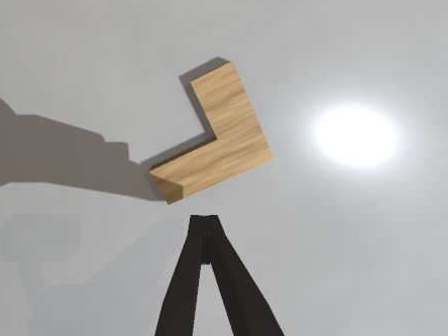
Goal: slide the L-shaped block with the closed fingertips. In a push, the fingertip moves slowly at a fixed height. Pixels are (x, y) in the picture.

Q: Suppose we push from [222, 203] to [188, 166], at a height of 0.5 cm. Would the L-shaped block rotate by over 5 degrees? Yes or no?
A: Yes
